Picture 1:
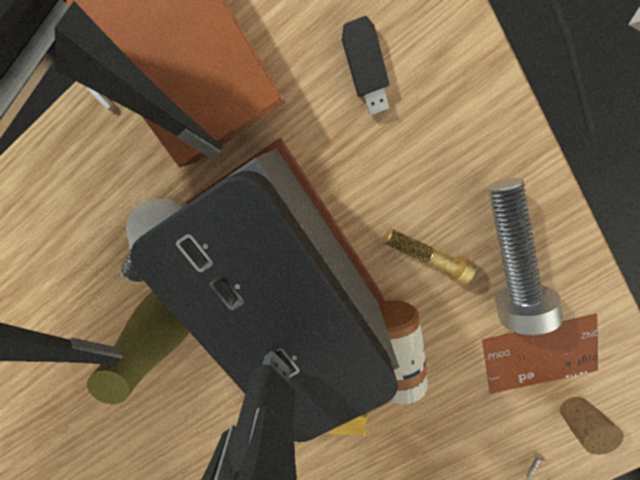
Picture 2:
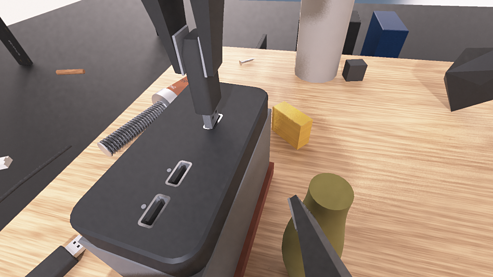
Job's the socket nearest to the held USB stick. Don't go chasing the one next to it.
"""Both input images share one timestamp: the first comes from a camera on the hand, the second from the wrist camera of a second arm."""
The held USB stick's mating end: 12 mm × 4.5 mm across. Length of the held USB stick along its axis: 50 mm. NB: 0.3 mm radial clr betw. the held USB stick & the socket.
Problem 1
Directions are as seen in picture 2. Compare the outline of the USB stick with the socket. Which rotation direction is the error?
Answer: Counterclockwise
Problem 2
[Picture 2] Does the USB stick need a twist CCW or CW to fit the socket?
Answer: It needs a 5° twist CW.
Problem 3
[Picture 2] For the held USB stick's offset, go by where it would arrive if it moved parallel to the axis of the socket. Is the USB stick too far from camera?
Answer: No
